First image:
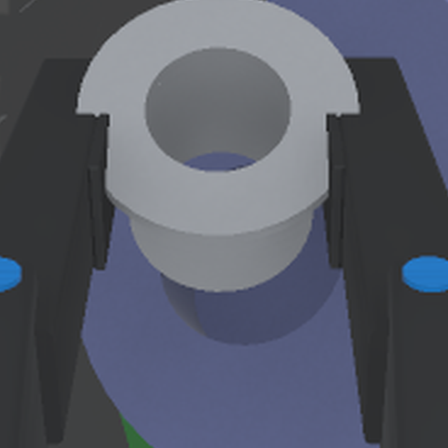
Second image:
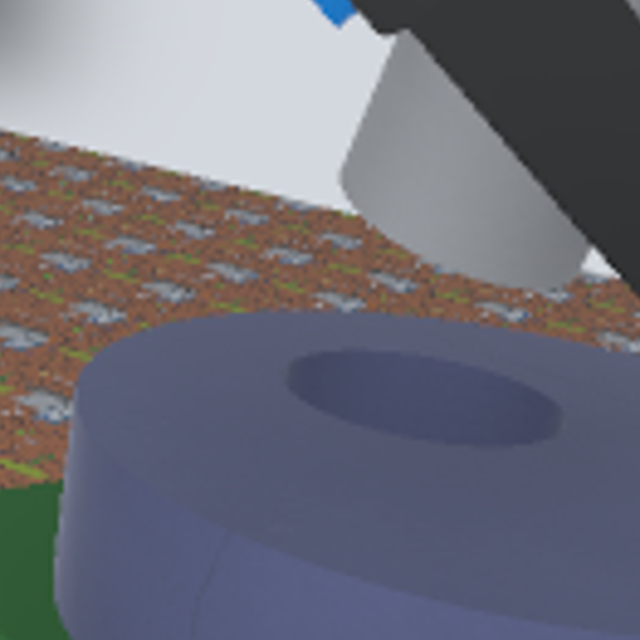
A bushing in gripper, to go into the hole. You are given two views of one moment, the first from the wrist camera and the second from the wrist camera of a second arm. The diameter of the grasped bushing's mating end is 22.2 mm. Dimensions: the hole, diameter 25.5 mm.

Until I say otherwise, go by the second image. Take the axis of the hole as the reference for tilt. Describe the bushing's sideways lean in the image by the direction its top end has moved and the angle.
Right, 14.0°

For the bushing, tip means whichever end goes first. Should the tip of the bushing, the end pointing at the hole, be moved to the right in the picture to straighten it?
Yes

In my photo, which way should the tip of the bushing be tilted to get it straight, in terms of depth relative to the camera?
Toward the camera

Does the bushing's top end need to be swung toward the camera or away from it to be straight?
The top end needs to be swung away from the camera.

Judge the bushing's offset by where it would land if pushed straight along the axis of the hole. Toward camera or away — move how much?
1 mm away from the camera.

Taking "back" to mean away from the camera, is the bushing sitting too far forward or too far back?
too far forward

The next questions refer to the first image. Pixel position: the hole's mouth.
(250, 252)

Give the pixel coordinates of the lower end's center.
(221, 207)

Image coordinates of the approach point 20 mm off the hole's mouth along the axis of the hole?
(202, 199)

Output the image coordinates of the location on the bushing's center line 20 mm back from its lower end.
(218, 122)

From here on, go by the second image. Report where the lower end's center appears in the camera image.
(459, 218)

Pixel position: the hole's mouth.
(422, 394)

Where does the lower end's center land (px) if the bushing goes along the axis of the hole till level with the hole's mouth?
(429, 399)

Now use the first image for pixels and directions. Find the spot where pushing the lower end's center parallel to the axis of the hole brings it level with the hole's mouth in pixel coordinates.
(259, 251)
